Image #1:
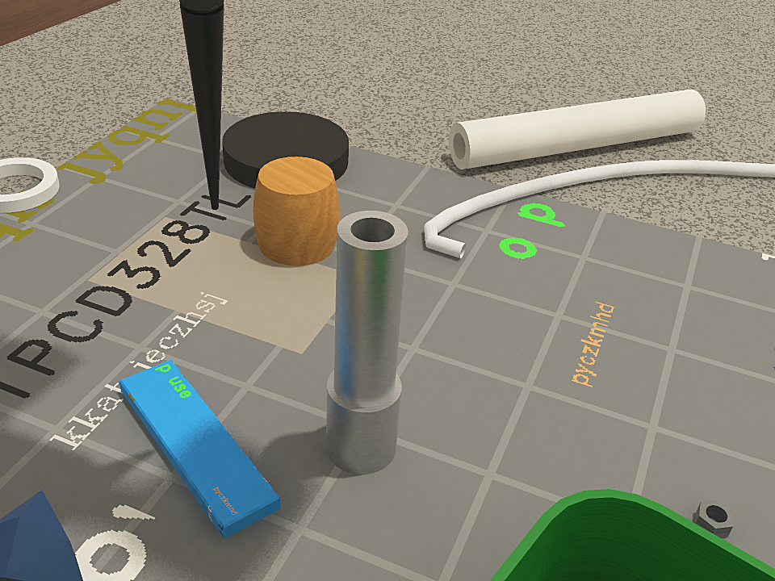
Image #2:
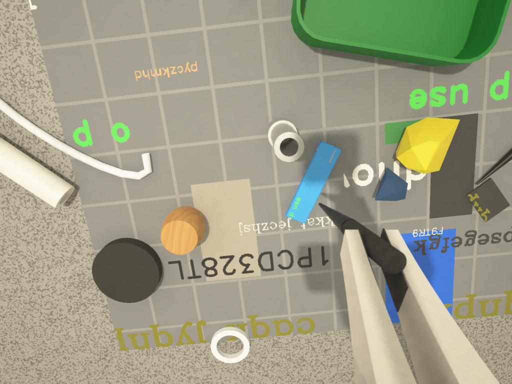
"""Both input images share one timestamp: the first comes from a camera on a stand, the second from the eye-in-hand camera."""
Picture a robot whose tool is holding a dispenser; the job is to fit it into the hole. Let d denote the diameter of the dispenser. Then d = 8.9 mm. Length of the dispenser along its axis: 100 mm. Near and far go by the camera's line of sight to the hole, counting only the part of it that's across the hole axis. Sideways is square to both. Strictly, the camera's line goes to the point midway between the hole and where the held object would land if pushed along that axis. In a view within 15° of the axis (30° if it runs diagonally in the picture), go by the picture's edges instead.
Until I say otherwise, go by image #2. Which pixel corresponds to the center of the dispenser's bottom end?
(319, 204)
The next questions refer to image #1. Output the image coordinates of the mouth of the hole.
(372, 229)
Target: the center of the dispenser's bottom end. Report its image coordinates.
(215, 207)
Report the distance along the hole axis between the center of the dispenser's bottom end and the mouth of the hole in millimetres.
4.3 mm
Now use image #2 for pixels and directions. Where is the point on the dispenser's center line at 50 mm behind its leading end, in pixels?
(347, 225)
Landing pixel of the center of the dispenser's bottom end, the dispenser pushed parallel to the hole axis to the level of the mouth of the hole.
(318, 202)
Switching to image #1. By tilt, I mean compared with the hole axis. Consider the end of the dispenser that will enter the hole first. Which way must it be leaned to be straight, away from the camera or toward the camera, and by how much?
Toward the camera, 8.0°
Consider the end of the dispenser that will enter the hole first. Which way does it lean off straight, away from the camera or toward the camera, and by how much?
Away from the camera, 8.0°
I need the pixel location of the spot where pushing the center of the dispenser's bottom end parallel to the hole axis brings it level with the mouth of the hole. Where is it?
(216, 221)
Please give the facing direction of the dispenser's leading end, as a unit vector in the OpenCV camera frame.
[-0.10, 0.70, 0.71]
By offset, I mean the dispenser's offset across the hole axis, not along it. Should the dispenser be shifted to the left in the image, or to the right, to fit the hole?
It should be shifted to the right.
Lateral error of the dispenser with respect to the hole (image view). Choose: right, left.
Left
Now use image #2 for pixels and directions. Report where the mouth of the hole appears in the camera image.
(289, 147)
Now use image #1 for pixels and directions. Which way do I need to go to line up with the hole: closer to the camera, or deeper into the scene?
Closer to the camera.
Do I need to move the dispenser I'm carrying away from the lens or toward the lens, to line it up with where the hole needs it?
I need to move it toward the lens.
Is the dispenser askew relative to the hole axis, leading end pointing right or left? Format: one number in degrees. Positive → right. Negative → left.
-1.7
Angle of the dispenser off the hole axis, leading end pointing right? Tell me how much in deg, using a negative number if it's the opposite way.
-1.7
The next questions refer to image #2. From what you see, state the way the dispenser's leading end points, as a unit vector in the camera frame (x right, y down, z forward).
[-0.10, -0.18, 0.98]
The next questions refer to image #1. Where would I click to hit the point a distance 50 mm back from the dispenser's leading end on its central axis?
(203, 24)
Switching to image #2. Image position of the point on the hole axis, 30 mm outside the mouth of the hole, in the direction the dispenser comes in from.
(294, 156)
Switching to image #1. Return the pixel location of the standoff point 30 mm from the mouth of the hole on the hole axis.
(378, 123)
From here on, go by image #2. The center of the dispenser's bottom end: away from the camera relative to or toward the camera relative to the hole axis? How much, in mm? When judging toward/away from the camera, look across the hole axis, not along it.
away, 39.9 mm
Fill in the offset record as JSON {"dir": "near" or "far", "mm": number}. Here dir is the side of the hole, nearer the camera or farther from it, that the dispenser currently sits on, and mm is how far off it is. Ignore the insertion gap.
{"dir": "far", "mm": 39.9}
